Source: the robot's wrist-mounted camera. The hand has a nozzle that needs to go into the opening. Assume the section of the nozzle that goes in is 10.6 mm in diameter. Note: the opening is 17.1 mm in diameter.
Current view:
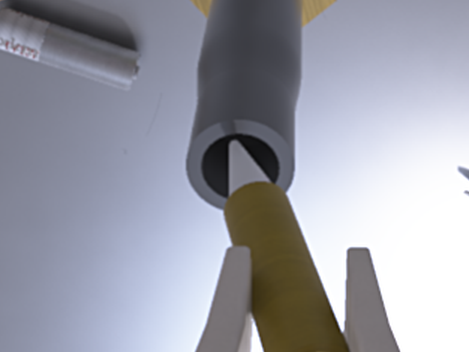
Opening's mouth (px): [240, 168]
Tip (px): [234, 144]
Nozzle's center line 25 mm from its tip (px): [256, 207]
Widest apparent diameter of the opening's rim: 79 px
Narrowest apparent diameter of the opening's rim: 67 px
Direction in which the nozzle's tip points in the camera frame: [-0.22, -0.53, 0.82]
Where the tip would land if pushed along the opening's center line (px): [234, 143]
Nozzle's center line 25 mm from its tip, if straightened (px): [227, 209]

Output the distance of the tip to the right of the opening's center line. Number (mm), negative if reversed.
-1.8

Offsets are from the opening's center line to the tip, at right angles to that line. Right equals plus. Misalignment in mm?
-1.8 mm

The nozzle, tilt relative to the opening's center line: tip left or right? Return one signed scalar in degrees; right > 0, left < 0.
-13

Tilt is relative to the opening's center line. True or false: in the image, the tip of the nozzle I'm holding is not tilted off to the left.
False

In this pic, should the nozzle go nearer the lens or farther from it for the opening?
Farther

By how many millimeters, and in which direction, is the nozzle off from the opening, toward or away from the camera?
5.8 mm toward the camera
